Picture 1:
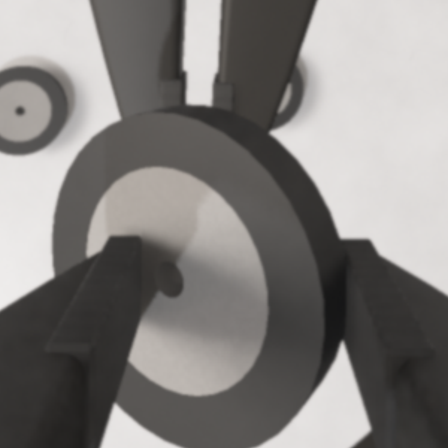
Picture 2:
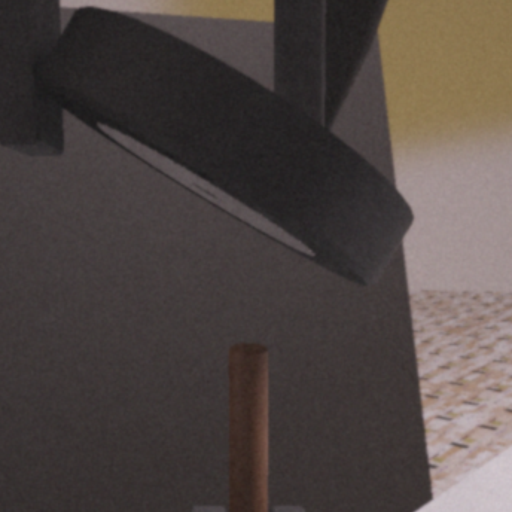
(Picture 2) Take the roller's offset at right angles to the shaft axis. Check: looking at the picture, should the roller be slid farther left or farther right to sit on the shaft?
Farther right
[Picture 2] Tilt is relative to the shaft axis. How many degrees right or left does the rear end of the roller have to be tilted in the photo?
31° left.
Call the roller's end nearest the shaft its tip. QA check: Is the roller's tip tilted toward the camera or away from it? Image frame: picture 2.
The tip is tilted 5° toward the camera.
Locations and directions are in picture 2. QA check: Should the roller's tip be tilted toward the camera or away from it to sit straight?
The tip should be tilted 5° away from the camera.
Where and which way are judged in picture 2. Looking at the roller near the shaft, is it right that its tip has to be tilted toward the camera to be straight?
No
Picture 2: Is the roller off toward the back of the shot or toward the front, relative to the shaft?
Toward the back
